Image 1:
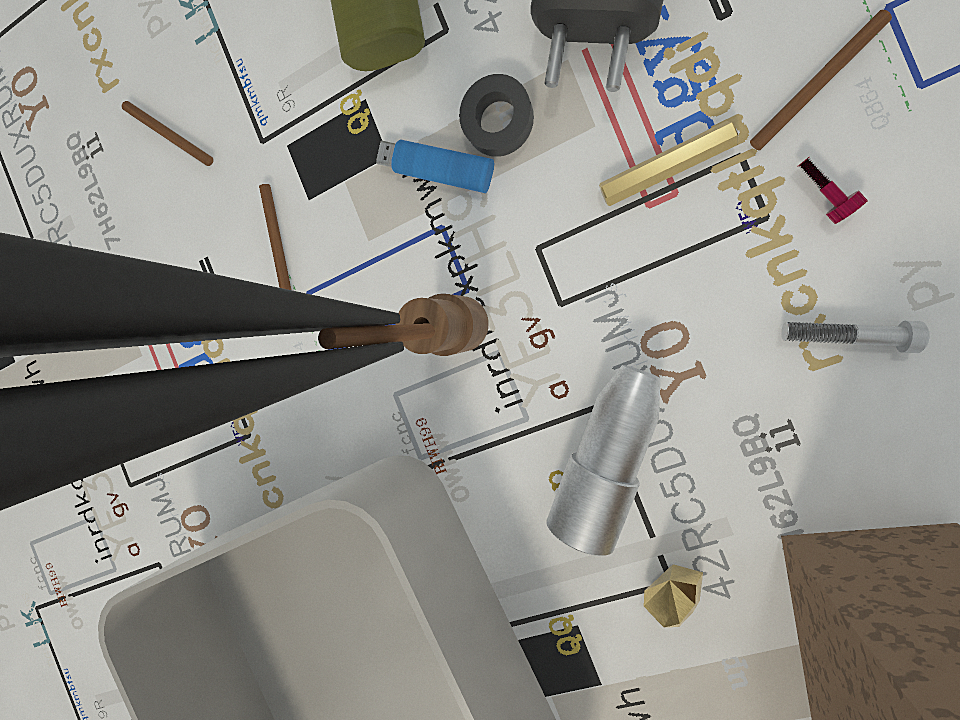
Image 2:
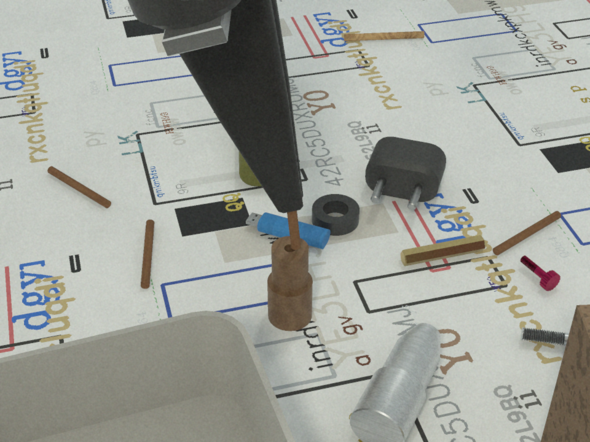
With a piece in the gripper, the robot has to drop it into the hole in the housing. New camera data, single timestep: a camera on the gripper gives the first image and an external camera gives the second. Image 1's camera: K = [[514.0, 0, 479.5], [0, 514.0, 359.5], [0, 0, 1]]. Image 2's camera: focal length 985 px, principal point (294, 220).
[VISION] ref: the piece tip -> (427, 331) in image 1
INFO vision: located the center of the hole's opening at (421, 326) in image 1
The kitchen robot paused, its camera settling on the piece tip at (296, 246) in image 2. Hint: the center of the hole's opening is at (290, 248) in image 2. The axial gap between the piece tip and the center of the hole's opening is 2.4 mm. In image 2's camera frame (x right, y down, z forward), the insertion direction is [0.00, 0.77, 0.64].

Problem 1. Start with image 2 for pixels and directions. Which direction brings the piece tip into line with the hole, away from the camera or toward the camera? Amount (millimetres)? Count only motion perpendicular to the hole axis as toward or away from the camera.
Away, 1.7 mm
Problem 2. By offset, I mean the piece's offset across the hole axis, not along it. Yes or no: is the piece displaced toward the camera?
Yes
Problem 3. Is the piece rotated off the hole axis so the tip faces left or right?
Right
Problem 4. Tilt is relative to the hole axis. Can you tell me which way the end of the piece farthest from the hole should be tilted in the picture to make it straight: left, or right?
Right
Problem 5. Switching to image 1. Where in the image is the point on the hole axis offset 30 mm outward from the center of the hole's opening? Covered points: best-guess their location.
(375, 328)
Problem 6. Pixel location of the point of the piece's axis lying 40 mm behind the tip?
(345, 337)
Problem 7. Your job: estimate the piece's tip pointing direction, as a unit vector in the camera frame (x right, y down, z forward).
[0.33, -0.08, 0.94]
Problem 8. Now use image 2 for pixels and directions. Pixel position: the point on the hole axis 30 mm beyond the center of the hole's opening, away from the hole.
(290, 193)
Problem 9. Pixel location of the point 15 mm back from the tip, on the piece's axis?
(292, 219)
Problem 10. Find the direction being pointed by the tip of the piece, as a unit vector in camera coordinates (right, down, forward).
[0.09, 0.77, 0.63]
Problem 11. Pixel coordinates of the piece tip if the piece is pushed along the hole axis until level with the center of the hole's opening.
(296, 250)
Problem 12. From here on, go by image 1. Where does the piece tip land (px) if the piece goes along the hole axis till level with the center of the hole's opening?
(430, 330)
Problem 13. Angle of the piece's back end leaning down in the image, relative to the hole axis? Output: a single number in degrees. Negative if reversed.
0
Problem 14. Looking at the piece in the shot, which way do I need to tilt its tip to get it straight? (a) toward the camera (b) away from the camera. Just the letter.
b
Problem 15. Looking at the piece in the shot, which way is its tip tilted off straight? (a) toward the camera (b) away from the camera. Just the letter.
a
